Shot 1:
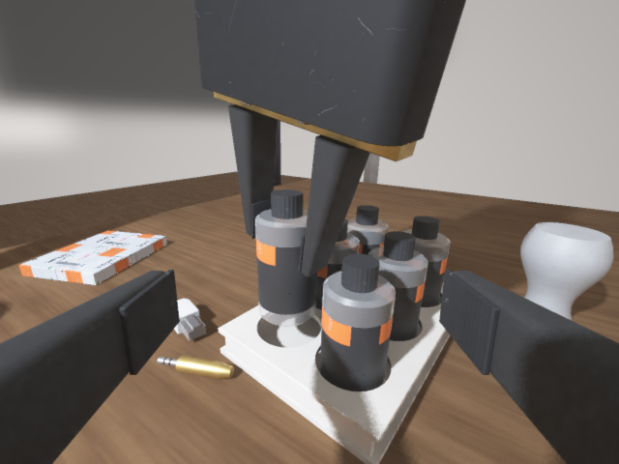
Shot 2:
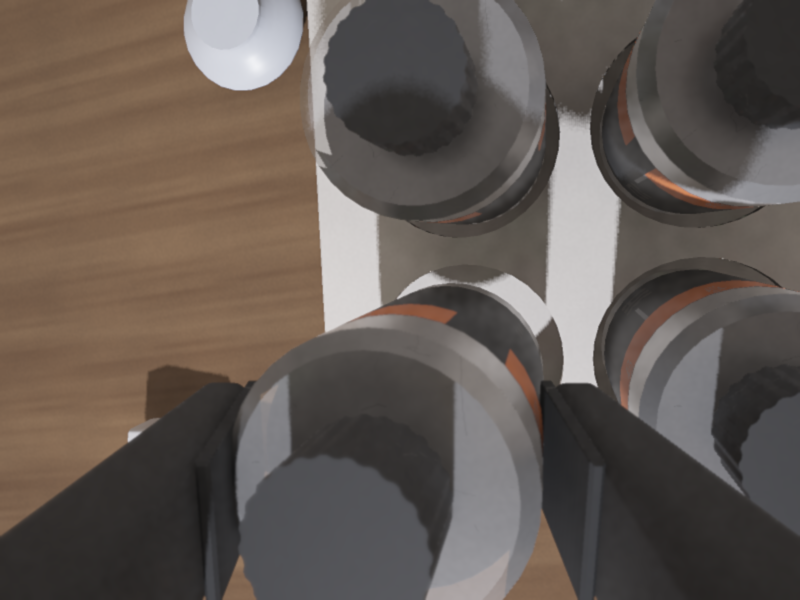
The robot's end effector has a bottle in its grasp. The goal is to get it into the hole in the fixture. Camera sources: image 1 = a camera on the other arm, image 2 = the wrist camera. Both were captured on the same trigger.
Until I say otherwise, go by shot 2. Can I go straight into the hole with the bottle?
Yes. It's lined up and straight, so slide it straight in.
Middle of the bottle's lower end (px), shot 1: x=287, y=310
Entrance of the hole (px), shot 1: x=289, y=325
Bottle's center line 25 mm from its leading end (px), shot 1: x=287, y=273
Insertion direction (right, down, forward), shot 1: [-0.02, 0.94, 0.33]
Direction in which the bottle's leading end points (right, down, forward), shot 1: [-0.02, 0.94, 0.33]
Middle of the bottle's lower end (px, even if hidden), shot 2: x=454, y=369
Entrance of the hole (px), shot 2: x=466, y=359
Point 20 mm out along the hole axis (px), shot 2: x=452, y=381
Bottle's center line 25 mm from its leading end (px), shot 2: x=431, y=403
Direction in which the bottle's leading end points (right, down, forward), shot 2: [0.22, -0.11, 0.97]
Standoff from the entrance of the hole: 9.9 mm
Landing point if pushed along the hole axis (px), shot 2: x=460, y=359
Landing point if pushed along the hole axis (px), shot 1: x=287, y=324
